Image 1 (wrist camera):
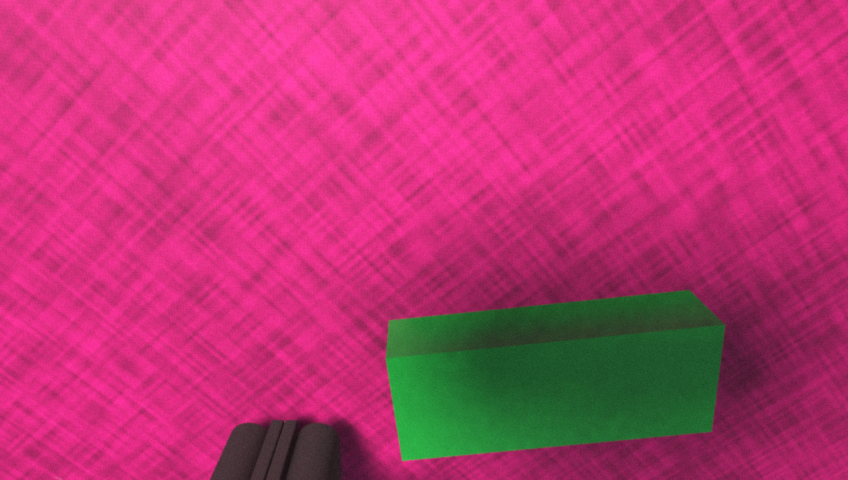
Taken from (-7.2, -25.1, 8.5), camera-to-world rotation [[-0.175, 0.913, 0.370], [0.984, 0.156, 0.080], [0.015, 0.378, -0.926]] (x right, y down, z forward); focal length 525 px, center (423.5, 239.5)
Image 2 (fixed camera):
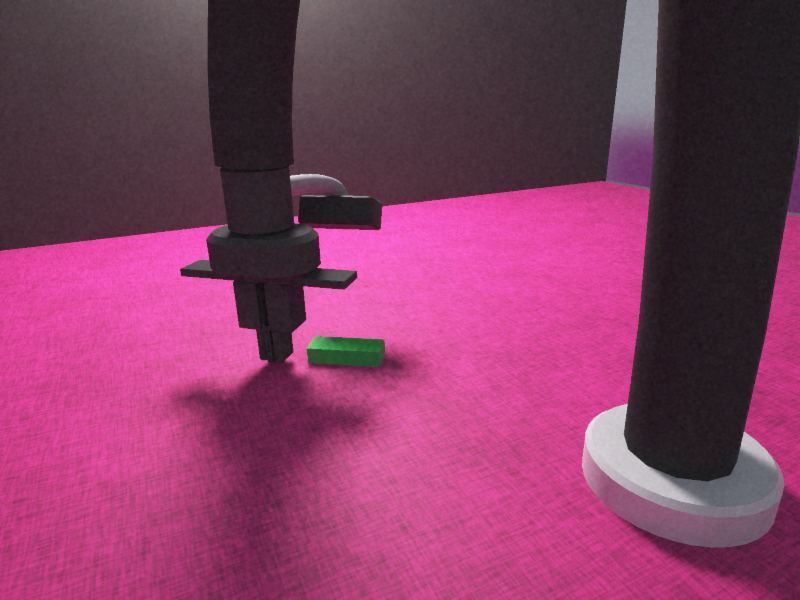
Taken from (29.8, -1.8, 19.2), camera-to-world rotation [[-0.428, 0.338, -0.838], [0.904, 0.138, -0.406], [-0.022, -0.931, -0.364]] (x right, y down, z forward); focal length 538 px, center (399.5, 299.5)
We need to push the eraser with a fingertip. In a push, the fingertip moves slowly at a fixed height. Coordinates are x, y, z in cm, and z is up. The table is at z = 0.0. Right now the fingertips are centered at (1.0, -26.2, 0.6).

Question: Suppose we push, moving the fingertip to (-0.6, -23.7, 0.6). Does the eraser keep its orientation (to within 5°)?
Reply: Yes.

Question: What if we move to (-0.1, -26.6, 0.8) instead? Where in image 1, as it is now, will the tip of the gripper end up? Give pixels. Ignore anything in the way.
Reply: (270, 420)

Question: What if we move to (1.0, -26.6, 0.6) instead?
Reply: (270, 457)
